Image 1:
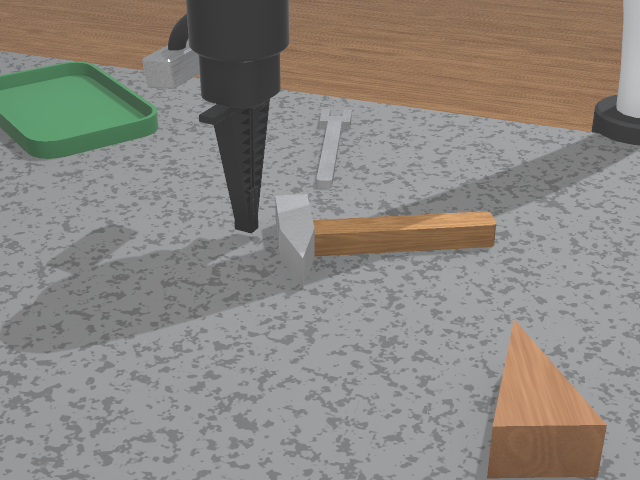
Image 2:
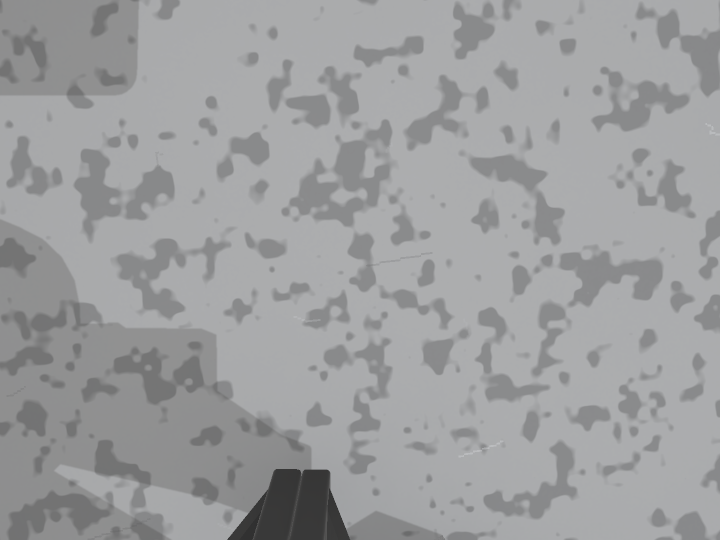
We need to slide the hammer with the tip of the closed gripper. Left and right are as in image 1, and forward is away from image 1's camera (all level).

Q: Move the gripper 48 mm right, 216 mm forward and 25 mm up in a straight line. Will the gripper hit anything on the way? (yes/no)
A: no
